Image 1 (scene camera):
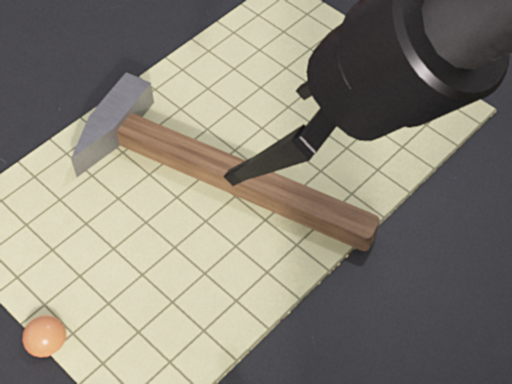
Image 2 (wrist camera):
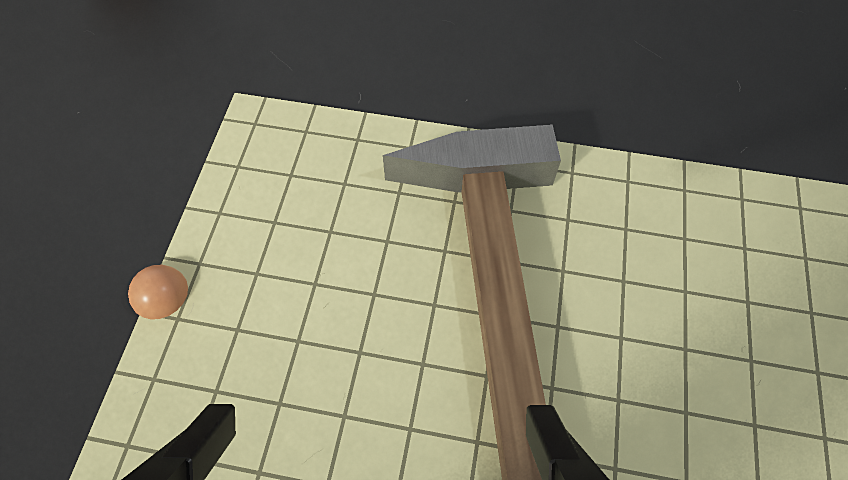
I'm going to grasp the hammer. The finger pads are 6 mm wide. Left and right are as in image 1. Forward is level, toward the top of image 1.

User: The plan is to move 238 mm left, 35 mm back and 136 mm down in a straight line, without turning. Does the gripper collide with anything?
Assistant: No
